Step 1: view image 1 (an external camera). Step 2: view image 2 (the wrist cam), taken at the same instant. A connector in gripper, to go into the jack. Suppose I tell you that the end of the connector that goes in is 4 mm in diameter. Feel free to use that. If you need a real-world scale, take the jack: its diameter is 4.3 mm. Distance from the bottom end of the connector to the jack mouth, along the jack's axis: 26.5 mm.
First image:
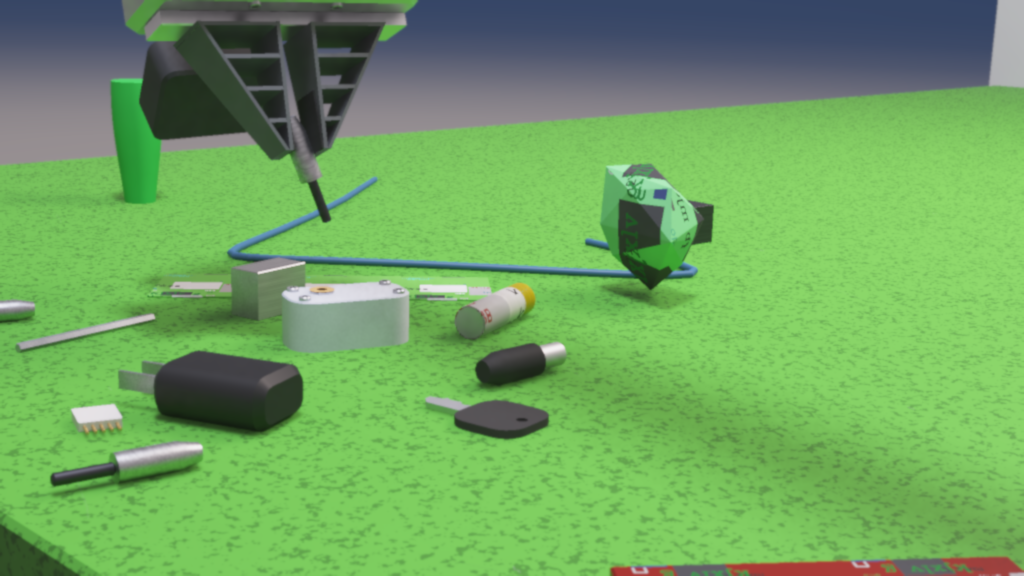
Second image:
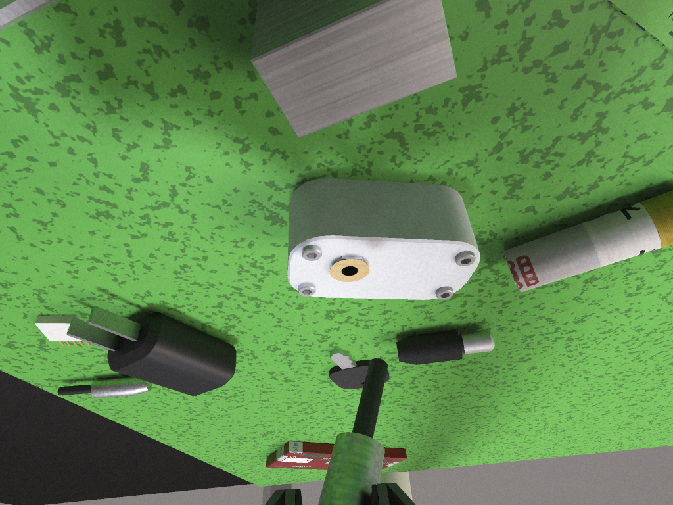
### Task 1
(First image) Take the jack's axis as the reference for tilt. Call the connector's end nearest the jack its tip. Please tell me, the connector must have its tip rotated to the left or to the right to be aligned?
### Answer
To the left.
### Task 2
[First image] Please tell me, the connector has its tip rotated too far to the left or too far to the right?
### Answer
Too far to the right.
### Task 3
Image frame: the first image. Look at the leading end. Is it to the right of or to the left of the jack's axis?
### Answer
Right
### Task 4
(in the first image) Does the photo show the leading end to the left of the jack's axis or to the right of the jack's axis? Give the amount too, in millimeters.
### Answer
Right, 2.3 mm
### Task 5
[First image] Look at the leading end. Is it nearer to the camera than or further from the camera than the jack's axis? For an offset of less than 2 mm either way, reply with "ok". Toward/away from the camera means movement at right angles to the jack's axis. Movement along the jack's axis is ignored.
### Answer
Further
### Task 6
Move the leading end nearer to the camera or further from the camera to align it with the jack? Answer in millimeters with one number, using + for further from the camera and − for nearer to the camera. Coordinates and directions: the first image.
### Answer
-5.4
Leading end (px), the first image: (327, 221)
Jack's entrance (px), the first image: (321, 289)
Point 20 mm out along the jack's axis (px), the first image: (321, 240)
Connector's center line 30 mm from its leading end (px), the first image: (300, 151)
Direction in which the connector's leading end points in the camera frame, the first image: [0.31, 0.91, 0.25]
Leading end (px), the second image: (379, 361)
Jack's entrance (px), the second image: (349, 270)
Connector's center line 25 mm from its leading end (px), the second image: (351, 484)
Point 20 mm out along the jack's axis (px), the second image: (355, 342)
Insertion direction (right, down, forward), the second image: [-0.05, -0.79, 0.61]
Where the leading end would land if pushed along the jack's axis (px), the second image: (367, 261)
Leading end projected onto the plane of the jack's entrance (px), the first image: (327, 286)
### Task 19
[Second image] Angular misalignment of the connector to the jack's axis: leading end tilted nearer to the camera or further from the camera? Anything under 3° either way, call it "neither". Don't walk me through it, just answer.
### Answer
Further
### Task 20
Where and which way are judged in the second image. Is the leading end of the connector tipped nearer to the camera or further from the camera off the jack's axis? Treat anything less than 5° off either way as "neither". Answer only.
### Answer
Further
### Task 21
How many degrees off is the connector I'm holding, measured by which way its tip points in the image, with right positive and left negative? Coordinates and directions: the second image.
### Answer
17°
